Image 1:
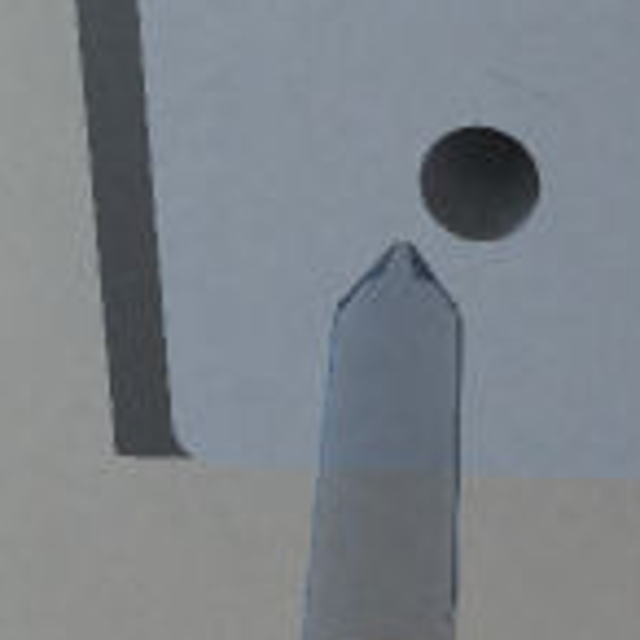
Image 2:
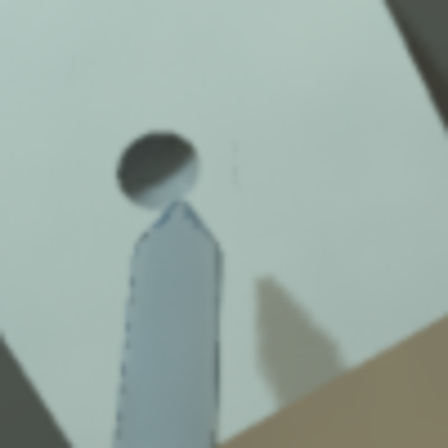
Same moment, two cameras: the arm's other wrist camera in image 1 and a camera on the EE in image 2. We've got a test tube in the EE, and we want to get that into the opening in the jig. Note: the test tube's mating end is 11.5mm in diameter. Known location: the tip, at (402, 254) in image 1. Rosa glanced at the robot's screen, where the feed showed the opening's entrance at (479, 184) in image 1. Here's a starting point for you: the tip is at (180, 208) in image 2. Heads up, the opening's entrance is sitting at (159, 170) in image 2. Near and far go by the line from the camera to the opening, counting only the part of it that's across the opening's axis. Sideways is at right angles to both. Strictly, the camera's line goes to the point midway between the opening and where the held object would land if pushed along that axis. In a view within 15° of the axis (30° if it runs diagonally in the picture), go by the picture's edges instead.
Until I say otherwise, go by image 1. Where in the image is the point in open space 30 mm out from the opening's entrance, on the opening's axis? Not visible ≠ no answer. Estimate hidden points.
(420, 299)
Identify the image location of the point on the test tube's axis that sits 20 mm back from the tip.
(393, 401)
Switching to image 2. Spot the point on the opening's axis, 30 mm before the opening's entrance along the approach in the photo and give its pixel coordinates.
(189, 252)
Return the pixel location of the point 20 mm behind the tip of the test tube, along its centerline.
(174, 308)
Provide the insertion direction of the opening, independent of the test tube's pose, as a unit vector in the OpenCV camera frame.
[-0.24, -0.25, 0.94]
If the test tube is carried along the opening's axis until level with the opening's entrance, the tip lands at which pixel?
(157, 149)
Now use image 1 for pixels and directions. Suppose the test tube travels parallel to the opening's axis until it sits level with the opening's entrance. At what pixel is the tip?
(449, 170)
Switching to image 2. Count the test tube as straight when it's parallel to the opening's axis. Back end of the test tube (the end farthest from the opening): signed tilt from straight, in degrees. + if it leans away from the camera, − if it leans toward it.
11°
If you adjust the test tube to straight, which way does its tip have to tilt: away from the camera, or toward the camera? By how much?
Away from the camera, 11 degrees
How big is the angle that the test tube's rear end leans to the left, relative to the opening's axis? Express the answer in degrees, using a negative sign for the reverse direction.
+15
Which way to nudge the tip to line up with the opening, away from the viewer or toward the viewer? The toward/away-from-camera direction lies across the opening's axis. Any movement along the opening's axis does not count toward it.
away
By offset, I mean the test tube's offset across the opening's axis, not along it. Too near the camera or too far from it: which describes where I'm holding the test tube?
Too near the camera.
